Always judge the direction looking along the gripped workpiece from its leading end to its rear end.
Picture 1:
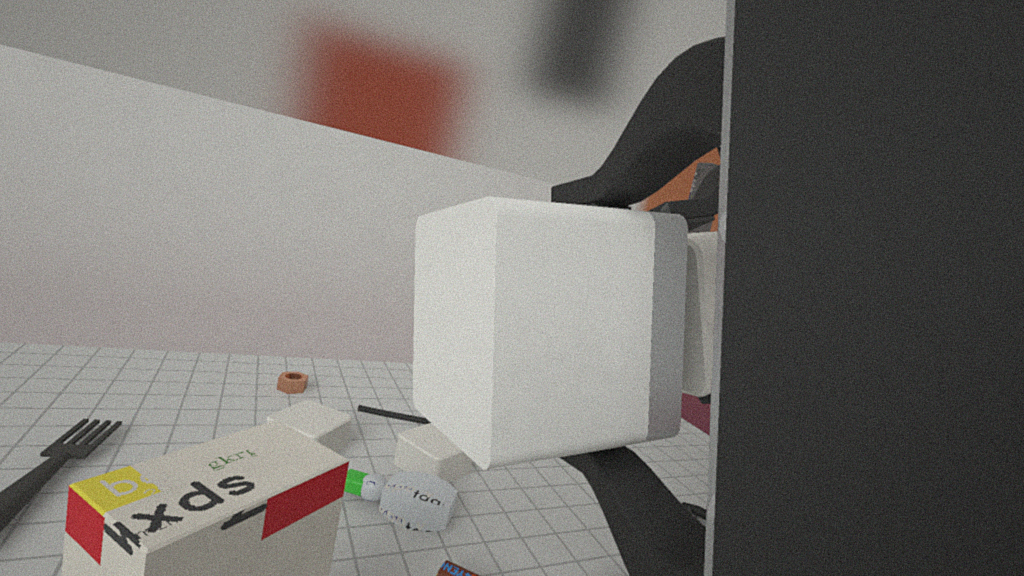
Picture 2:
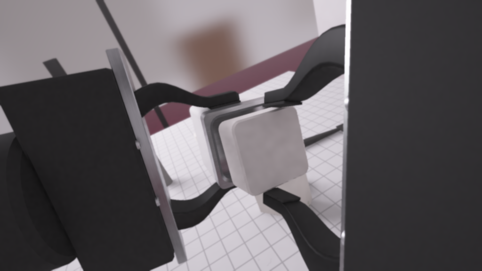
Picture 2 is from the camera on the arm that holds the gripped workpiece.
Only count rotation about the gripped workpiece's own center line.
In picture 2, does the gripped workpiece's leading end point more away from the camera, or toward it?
Away
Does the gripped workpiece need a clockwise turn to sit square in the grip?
No
